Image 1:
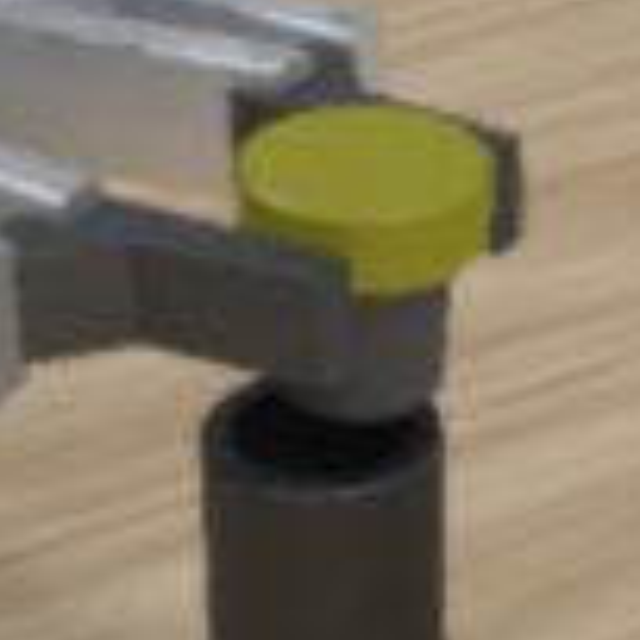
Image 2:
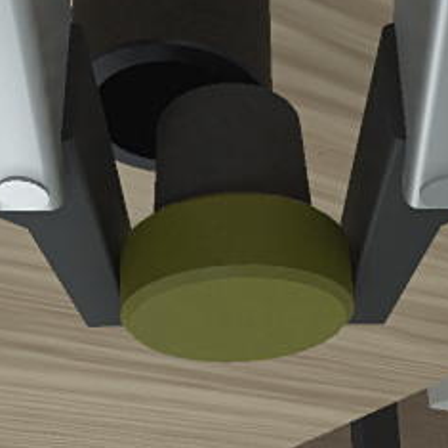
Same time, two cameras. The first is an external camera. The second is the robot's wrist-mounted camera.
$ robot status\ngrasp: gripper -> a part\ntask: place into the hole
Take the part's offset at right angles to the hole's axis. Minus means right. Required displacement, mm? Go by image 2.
7.6 mm
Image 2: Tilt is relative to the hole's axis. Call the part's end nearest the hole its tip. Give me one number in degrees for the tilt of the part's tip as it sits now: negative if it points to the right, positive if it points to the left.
+2°
